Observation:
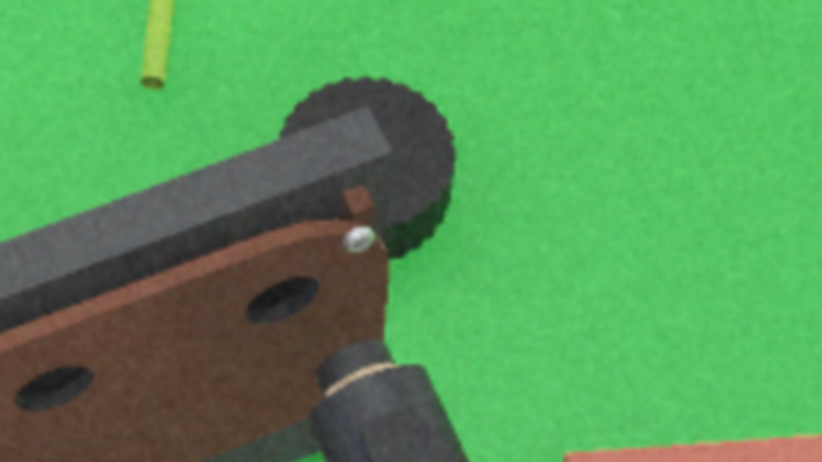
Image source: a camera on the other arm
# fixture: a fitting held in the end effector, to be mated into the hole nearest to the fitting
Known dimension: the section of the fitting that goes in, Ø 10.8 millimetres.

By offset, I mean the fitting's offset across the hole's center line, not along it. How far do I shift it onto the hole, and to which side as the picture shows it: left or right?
4.8 mm to the left

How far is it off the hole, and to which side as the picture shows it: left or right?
4.8 mm to the right

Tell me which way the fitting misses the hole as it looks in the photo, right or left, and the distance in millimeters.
Right, 4.8 millimeters

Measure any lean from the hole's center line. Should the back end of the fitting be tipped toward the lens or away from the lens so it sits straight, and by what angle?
Toward the lens, 5°
